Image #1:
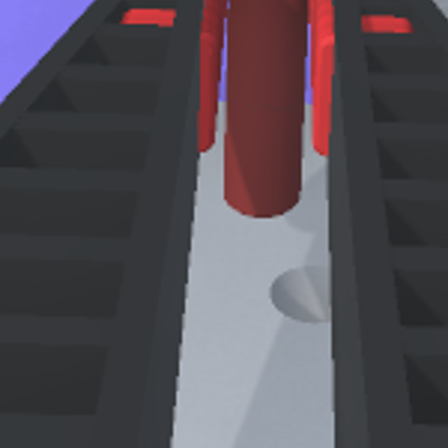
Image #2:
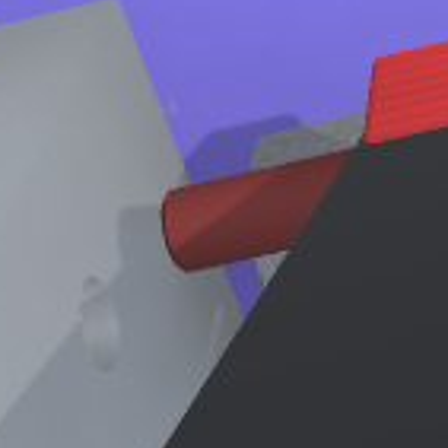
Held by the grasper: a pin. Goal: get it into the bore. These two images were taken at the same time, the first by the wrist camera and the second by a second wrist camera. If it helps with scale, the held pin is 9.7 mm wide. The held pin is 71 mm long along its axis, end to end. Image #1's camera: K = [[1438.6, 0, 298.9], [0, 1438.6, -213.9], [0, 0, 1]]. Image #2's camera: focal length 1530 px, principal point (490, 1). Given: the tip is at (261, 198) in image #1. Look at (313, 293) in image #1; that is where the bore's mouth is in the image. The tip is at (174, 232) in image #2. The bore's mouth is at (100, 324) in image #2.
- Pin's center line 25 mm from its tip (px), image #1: (267, 19)
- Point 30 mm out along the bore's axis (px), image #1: (324, 82)
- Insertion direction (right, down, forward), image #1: [-0.04, 0.95, 0.32]
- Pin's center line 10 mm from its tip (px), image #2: (258, 213)
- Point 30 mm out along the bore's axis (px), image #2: (353, 267)
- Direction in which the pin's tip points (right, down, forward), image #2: [-0.97, 0.23, 0.09]
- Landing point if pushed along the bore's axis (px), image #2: (88, 251)
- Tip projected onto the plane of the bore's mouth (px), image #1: (259, 268)

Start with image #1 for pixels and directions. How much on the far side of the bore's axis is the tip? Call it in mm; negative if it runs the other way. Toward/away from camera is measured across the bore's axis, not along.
4.5
